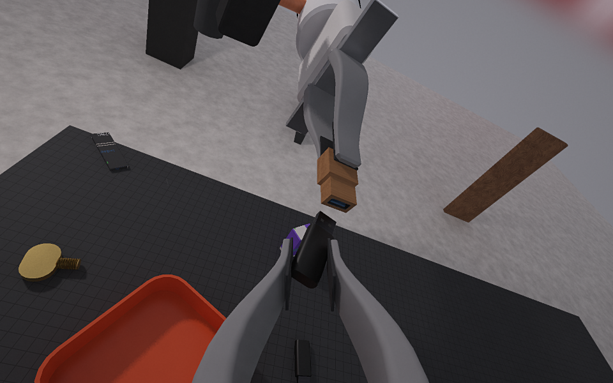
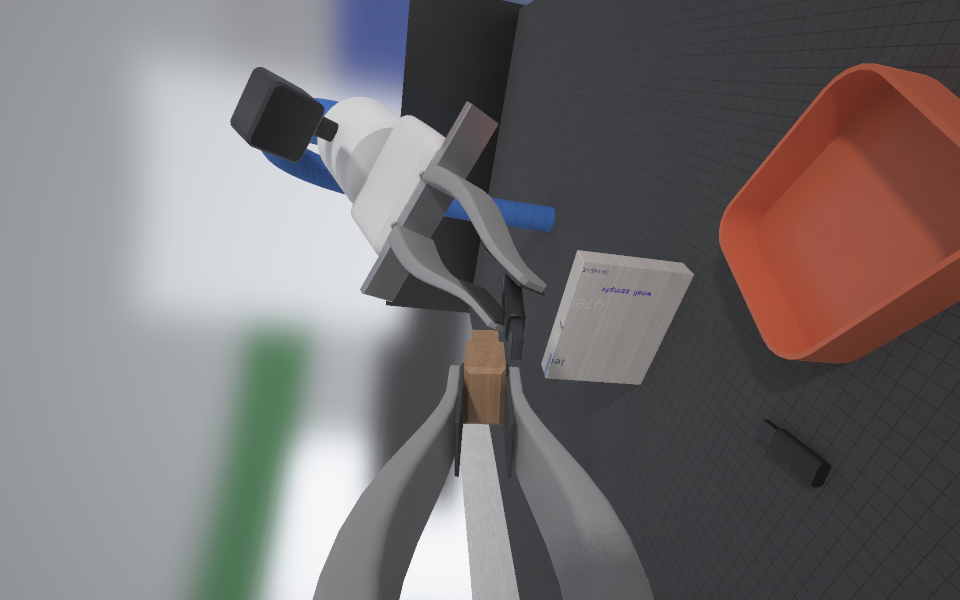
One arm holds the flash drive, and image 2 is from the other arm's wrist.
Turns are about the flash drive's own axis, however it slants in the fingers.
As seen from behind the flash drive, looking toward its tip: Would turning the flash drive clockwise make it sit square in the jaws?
no
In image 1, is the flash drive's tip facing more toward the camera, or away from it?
away
